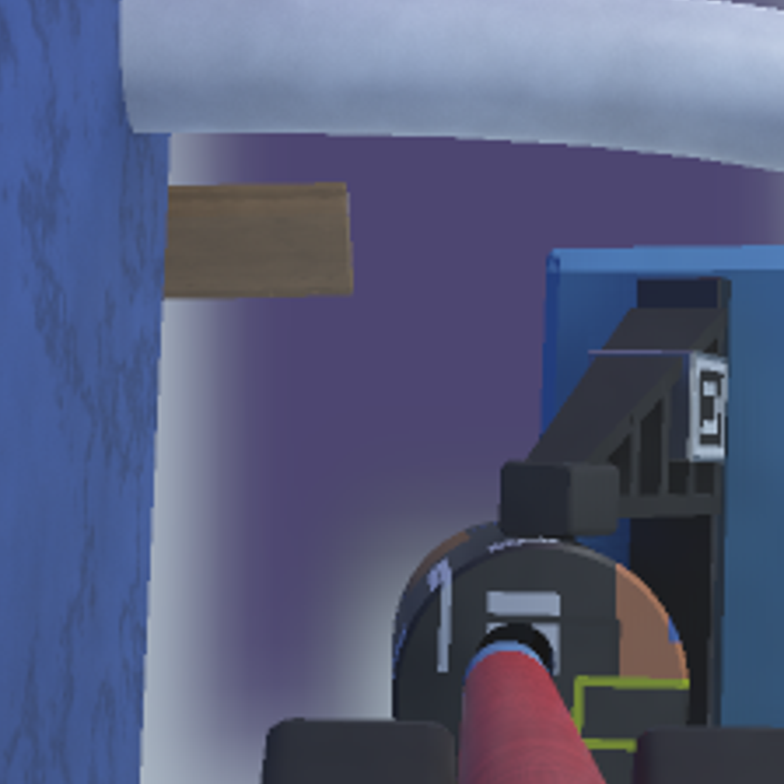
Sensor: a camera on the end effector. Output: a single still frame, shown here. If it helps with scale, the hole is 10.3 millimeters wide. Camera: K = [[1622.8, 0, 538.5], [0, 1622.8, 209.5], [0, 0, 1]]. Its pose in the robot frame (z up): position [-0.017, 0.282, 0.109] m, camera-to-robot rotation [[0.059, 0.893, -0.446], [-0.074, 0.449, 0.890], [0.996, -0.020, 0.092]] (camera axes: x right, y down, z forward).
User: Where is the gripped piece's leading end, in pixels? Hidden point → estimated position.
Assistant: (505, 684)

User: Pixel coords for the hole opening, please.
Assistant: (514, 664)

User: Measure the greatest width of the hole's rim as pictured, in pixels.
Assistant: 84

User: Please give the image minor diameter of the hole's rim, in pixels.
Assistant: 81

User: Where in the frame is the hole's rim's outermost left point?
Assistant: (474, 664)

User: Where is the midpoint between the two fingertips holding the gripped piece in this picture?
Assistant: (544, 765)

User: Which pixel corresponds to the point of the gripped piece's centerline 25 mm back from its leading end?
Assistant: (510, 708)

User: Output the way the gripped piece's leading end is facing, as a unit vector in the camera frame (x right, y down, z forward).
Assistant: [-0.04, 0.19, 0.98]

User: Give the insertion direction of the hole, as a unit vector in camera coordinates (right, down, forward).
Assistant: [-0.09, 0.14, 0.99]

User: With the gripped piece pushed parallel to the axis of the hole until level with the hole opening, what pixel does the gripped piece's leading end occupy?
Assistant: (494, 660)

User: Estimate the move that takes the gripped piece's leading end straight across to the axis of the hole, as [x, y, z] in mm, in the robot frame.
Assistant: [0.6, 0.2, 2.5]

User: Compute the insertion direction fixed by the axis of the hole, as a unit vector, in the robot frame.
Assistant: [-0.32, 0.95, 0.00]

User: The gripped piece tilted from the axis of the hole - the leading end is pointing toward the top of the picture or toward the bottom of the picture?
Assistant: Down

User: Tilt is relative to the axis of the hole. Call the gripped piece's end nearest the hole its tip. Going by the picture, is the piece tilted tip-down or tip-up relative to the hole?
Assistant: tip-down

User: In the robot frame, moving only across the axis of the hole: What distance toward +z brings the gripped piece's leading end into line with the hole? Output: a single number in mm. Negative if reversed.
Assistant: +2.5

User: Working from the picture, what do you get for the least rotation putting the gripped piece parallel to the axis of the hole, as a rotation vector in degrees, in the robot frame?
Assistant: [-2, -1, 3]
